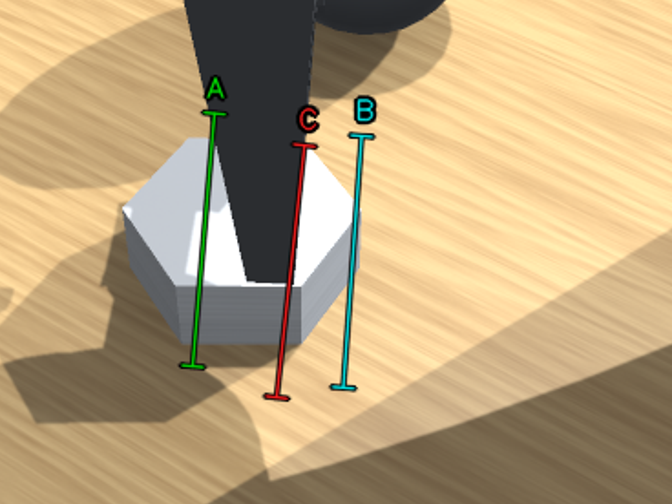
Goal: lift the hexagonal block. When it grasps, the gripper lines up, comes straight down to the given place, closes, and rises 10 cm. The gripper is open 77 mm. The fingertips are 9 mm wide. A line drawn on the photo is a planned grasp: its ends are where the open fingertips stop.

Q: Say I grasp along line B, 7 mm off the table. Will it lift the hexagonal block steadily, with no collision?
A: No.
